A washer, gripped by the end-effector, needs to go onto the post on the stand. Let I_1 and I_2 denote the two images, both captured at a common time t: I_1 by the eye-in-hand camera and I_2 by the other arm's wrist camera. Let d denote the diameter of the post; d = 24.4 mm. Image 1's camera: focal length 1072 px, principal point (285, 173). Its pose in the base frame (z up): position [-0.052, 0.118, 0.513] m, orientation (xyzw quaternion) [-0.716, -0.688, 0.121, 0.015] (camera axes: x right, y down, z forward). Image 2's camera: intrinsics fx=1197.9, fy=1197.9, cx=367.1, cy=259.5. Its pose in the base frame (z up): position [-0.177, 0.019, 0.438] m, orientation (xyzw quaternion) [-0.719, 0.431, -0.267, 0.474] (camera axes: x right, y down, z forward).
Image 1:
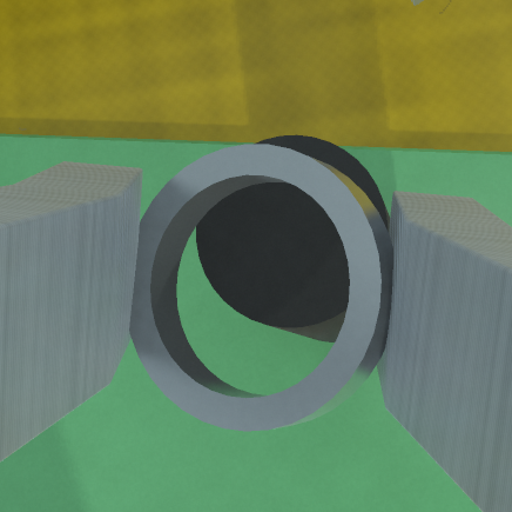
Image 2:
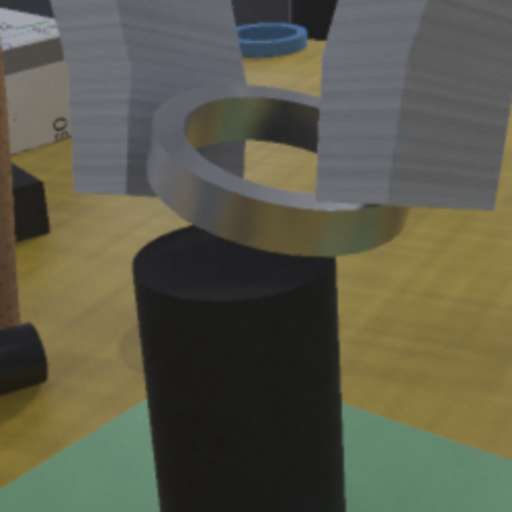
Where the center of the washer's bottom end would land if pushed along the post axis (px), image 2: (281, 236)
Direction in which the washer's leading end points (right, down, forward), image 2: [-0.22, 0.84, 0.49]
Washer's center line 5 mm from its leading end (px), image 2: (286, 151)
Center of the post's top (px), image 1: (290, 229)
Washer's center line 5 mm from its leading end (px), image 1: (250, 285)
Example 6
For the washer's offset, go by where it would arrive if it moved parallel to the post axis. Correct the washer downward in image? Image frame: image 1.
No
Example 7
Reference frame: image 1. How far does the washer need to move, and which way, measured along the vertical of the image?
7.7 mm toward the top
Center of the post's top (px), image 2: (234, 256)
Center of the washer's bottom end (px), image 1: (269, 287)
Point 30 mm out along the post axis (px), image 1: (245, 188)
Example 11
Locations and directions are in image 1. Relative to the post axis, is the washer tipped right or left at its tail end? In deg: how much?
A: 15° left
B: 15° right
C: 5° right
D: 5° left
A
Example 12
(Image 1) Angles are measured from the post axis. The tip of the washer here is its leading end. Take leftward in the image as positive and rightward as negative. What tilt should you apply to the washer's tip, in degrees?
15°
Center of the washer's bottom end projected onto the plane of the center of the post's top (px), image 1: (277, 291)
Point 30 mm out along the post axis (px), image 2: (215, 6)
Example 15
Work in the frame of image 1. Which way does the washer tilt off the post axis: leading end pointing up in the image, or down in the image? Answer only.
Up
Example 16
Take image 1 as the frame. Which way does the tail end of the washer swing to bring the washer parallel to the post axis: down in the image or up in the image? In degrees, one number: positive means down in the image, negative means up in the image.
-2
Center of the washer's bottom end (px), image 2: (279, 187)
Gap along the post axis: 6.4 mm
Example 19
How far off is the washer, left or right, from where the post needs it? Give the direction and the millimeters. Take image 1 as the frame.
1.6 mm left
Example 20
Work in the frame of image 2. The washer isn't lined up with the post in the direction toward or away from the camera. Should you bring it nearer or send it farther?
Nearer
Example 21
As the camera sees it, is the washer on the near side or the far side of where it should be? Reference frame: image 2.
the far side
